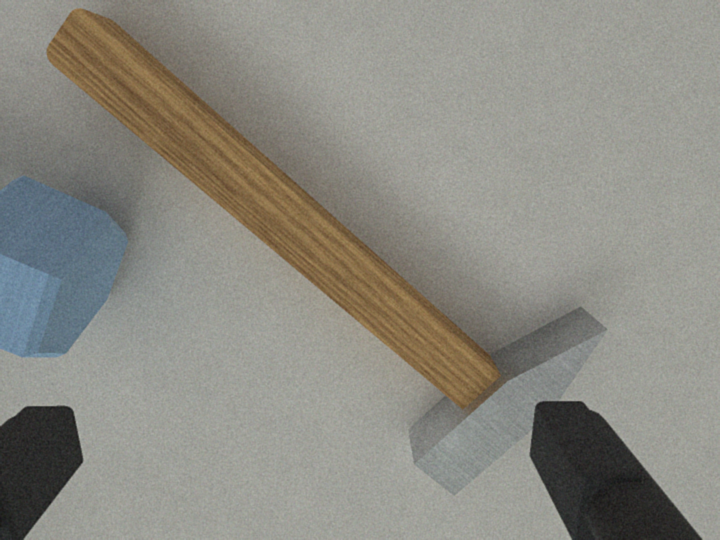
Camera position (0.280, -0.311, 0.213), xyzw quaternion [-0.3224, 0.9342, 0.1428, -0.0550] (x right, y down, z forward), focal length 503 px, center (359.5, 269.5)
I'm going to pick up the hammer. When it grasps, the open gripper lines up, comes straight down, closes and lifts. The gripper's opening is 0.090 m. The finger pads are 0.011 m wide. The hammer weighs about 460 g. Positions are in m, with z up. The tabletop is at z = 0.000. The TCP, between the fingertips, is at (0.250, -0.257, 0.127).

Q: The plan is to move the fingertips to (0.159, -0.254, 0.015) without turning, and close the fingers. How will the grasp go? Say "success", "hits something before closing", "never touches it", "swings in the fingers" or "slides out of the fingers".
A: success
